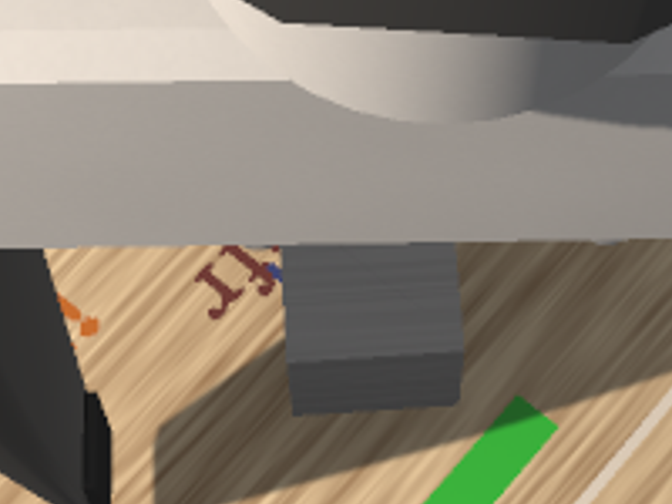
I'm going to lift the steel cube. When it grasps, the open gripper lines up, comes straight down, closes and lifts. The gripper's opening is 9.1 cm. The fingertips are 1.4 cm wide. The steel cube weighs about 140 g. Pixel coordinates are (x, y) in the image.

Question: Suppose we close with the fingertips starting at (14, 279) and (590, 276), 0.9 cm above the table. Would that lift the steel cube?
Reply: Yes
